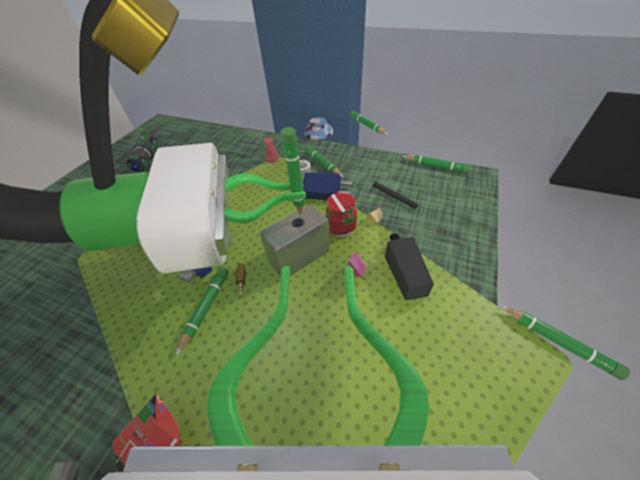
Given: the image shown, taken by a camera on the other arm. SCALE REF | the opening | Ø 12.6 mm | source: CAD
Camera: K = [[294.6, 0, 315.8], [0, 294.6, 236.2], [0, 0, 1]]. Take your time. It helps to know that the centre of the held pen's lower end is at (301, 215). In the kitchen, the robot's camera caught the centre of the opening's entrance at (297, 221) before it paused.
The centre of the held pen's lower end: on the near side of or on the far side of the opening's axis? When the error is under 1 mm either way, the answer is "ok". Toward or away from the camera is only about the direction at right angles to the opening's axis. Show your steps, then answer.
Leading end at (301, 215), opening at (297, 221)
Gap along the axis ≈ 3.5 mm
Pushed straight in, it lands at (301, 218)
Its miss has a component of 3.0 px to the far side
Scale that way ≈ 0.74 px/mm
Offset = 3.0 / 0.74 = 4.1 mm
=> Far side
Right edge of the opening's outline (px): (304, 221)
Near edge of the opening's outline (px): (298, 226)
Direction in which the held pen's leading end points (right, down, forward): [0.07, 0.64, 0.76]
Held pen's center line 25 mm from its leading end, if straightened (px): (298, 195)
